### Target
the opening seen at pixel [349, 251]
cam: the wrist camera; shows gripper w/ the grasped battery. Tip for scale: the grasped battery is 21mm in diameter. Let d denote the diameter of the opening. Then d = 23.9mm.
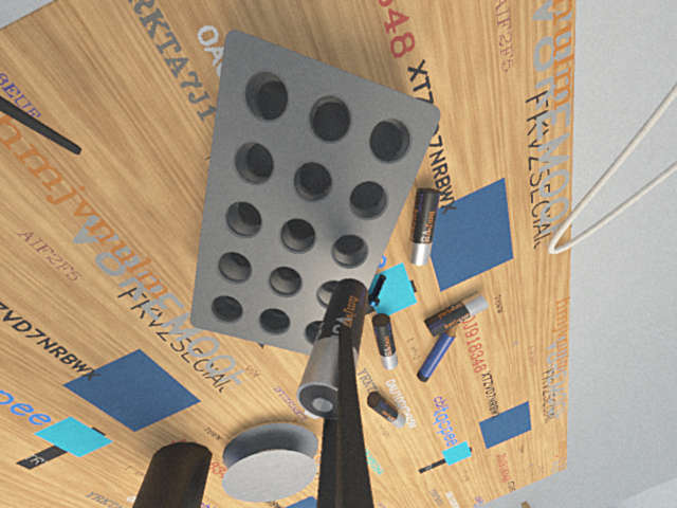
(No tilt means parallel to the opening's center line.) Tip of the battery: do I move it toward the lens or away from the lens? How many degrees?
Away from the lens, 4°
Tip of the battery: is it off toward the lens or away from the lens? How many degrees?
Toward the lens, 4°
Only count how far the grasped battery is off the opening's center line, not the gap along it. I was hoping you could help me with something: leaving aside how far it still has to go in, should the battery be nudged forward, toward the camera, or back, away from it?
forward
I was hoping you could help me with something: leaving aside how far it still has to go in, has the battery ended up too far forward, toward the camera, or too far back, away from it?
back
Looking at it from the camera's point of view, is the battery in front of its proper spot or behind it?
behind
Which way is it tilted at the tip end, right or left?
right
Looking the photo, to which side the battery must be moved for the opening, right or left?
Right
